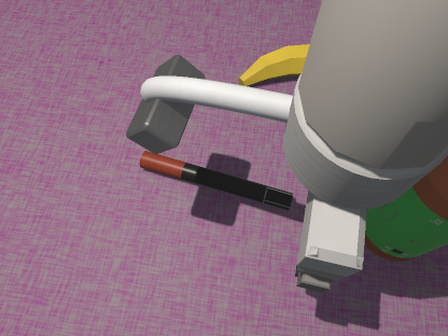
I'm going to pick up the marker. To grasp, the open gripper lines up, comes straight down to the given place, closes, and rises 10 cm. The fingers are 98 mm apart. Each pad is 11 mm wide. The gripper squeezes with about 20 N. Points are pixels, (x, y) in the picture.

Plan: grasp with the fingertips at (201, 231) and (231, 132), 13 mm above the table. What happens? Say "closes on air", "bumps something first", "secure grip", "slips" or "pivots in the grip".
slips
